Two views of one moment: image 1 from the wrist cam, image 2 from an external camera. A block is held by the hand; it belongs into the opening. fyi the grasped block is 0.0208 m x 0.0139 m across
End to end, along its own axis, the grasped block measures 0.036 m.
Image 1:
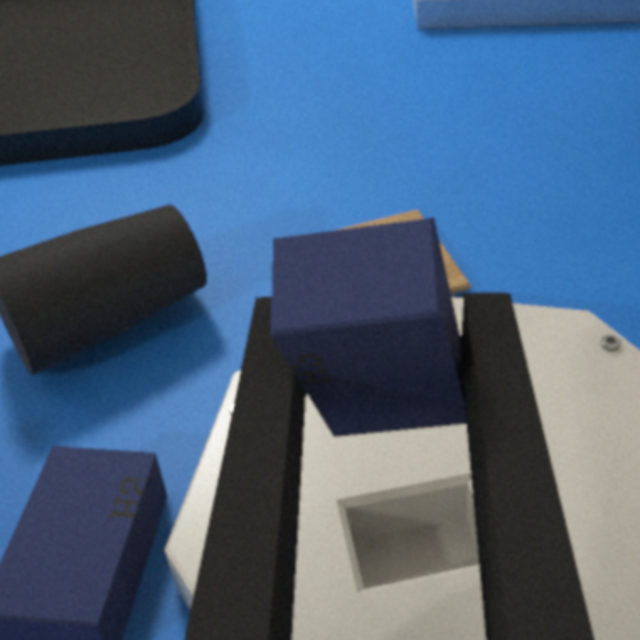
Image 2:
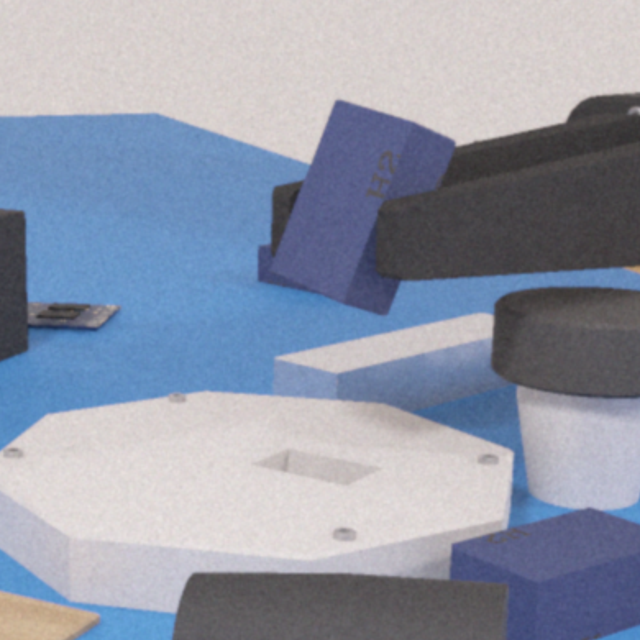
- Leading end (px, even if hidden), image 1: (398, 389)
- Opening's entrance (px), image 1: (418, 529)
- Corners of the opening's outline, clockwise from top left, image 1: (344, 504), (468, 479), (497, 556), (363, 585)
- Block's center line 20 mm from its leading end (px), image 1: (376, 332)
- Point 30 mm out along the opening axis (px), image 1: (420, 420)
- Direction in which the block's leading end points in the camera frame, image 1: [0.17, 0.49, 0.86]
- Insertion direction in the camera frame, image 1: [0.02, 0.75, 0.66]
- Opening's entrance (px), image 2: (315, 461)
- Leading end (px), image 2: (327, 294)
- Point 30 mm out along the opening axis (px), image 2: (319, 319)
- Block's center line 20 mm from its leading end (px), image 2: (364, 198)
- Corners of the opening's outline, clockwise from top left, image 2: (243, 460), (288, 442), (386, 462), (343, 483)
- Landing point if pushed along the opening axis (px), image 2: (322, 467)
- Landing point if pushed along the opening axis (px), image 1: (399, 522)

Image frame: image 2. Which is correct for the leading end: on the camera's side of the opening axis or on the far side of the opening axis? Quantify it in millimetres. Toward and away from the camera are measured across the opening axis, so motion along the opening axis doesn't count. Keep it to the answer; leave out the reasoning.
3.5 mm to the camera's side

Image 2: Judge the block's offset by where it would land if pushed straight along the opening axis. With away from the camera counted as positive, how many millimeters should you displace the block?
3.5 mm

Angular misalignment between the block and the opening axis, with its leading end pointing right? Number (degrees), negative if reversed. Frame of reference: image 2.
-19.6

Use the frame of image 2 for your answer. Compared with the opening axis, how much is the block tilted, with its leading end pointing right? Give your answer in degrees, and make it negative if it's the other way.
-19.6

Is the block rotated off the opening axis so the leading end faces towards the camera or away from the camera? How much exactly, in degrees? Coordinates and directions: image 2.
7.4° towards

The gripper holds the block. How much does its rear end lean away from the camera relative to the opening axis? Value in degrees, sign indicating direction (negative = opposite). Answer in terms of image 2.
7.4

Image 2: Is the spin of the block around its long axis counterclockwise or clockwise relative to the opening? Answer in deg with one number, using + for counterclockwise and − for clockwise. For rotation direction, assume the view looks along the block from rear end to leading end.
-12.4

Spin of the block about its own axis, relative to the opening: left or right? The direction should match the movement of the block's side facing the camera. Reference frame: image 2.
Left
